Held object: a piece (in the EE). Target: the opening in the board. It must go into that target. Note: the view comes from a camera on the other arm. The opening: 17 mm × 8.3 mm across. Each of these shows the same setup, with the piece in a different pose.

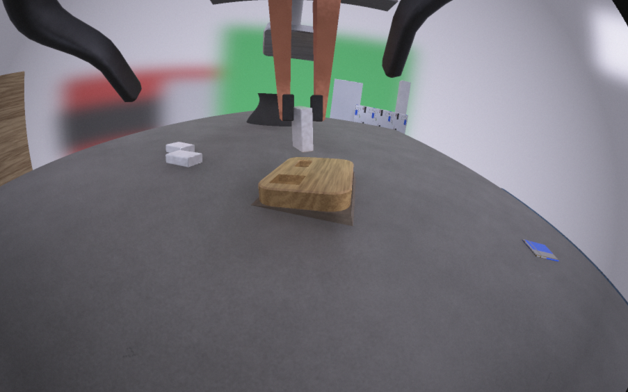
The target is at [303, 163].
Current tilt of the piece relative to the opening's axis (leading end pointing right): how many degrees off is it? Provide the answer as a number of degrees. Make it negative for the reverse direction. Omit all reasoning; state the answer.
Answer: 1.6
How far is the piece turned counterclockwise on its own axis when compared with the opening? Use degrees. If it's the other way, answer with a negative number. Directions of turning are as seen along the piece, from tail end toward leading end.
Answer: 36.6
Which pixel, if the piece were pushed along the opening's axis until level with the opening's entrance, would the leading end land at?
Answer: [302, 163]

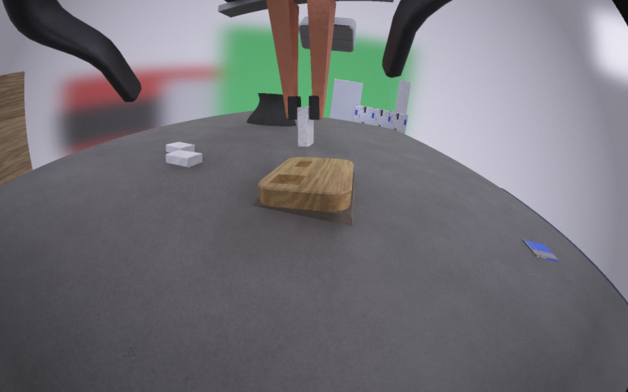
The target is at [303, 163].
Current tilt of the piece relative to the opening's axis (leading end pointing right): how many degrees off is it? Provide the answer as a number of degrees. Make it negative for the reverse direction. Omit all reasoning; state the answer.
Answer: 0.6
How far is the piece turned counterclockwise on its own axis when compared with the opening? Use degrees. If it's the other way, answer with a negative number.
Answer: -2.4
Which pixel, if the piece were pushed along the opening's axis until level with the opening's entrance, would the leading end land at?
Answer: [306, 158]

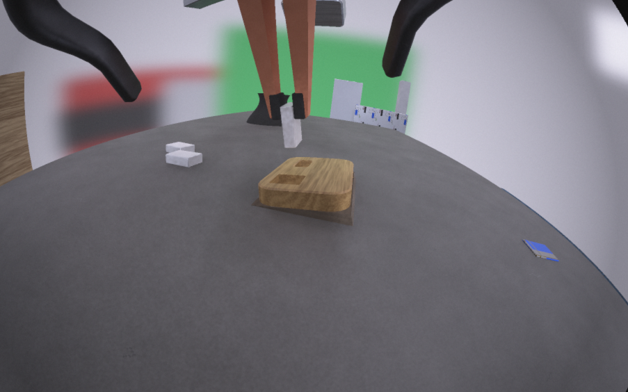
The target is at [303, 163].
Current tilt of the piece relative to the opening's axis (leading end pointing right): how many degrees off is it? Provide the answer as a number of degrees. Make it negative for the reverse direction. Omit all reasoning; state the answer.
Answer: 4.3
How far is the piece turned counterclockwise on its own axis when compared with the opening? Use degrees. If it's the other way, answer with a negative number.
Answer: -2.3
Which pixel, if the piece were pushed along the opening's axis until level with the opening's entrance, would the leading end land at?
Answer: [293, 162]
